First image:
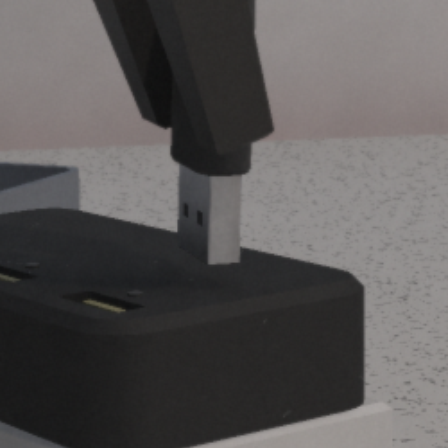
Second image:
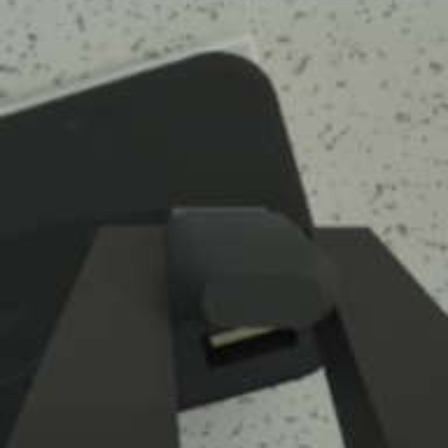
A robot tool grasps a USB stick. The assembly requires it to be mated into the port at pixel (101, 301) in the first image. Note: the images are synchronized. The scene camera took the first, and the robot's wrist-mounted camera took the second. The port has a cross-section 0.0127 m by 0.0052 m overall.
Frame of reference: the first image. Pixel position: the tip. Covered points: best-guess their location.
[207, 255]

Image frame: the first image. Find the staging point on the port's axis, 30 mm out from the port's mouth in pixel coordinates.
[95, 67]

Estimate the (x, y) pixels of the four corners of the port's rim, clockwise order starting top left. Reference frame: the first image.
[56, 296], [89, 290], [146, 306], [113, 312]

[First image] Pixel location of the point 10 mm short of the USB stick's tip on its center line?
[209, 180]

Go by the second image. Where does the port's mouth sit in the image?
[248, 339]

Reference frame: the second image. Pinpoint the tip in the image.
[218, 225]

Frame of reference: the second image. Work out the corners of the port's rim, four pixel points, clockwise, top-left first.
[197, 335], [289, 308], [300, 344], [208, 370]

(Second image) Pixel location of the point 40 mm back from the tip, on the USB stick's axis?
[261, 297]

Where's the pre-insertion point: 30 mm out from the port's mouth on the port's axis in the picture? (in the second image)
[272, 425]

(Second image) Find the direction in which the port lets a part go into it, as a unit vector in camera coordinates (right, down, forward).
[0.04, -0.19, 0.98]

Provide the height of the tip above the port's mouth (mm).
4 mm

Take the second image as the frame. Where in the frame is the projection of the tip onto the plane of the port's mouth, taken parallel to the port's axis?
[216, 219]

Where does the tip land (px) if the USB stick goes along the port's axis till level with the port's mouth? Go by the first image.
[208, 283]

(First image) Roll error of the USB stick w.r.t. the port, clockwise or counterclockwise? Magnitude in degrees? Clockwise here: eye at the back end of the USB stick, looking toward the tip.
clockwise, 17 degrees

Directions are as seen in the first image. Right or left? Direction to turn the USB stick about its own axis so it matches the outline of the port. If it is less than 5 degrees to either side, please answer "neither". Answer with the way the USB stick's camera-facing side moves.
right

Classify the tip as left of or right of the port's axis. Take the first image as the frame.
right

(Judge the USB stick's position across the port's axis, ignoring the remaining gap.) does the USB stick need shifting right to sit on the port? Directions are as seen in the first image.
no

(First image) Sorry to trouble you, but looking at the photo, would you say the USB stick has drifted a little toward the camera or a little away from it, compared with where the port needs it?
away

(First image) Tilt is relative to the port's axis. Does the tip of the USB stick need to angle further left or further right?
Further right

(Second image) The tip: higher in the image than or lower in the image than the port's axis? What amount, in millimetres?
higher, 16 mm

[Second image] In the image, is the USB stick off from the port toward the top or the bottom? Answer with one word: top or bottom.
top
